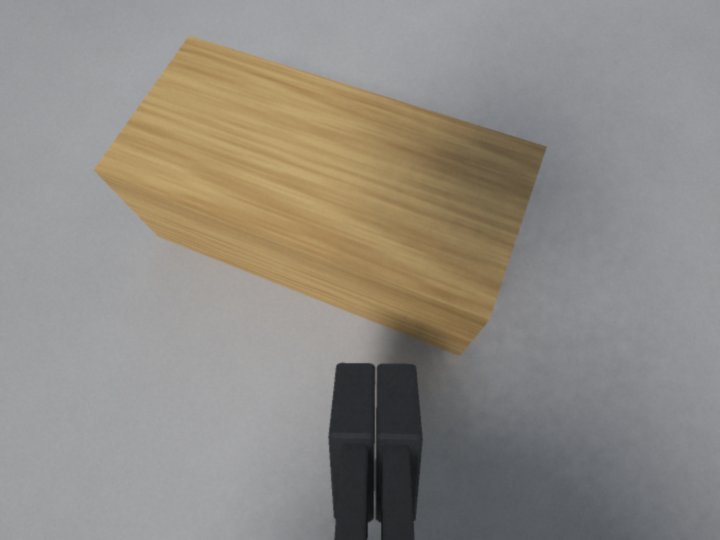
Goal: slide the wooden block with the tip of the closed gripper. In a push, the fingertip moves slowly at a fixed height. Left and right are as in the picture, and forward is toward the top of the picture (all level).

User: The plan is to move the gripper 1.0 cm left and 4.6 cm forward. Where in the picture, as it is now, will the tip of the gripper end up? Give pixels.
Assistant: (324, 172)

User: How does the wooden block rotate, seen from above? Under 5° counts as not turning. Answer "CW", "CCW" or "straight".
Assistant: CCW
